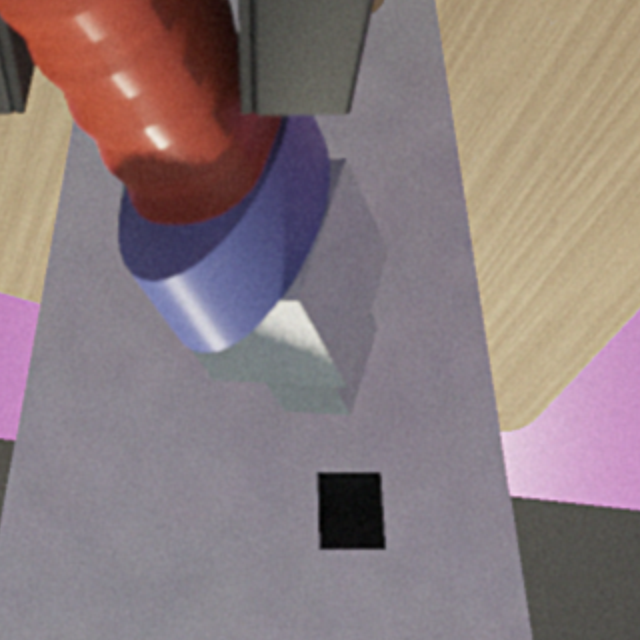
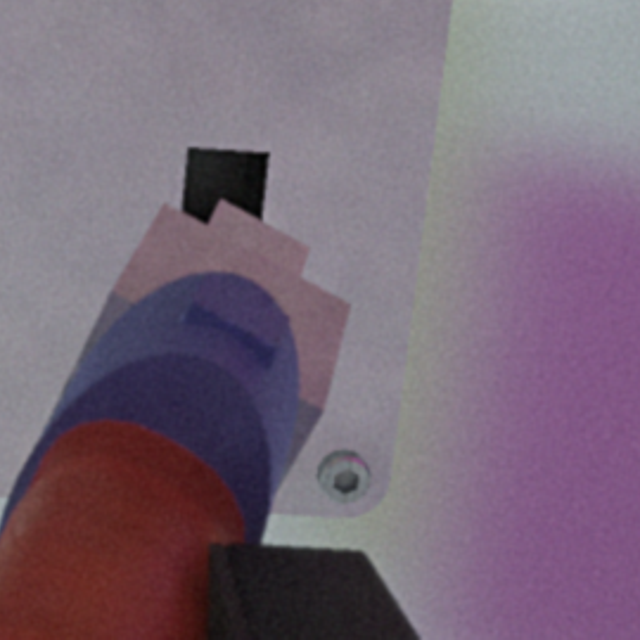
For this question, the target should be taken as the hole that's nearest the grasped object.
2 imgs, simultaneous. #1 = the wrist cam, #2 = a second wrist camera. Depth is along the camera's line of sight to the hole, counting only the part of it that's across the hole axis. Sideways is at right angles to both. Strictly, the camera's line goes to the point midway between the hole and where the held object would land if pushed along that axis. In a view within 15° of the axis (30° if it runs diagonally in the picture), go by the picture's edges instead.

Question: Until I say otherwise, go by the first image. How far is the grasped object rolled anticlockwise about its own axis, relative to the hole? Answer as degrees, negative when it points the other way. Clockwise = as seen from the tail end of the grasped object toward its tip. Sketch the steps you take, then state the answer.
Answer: Across its tip, its midline runs from (302, 369) to (364, 372)
Matched to the hole, that would run from (300, 378) to (365, 363)
So it's rolled about 19° clockwise
So: -19

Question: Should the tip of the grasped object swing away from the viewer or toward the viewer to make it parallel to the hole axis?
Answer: toward

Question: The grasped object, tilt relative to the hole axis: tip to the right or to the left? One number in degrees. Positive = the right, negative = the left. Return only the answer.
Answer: 20

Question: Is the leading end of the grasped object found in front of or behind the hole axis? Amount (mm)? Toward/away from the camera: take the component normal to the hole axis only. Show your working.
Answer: The first image: tip at (332, 370), hole at (350, 510)
The second image: tip at (237, 276), hole at (222, 207)
Let g be the gap along the axis, d the offset away from the first image's camera, and s the offset to the right in the first image
s ≈ -3.5 mm
In the first image it looks 16.4 mm out along the axis: 0.58 g + 0.82 d + 0.02 s = 16.4
In the second image it looks 6.0 mm out along the axis: 0.39 g - 0.76 d + 0.52 s = 6.0
Solving: g = 24.9 mm, d = 2.5 mm
So: 2.5 mm behind
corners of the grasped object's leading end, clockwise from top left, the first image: (315, 328), (376, 330), (351, 415), (288, 411)
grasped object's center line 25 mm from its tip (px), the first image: (255, 237)
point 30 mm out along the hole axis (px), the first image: (363, 360)
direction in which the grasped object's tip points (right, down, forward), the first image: [0.35, 0.50, 0.79]
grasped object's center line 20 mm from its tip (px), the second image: (185, 396)
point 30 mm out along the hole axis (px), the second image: (281, 334)
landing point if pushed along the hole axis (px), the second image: (195, 179)
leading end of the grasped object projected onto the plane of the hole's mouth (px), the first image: (326, 492)
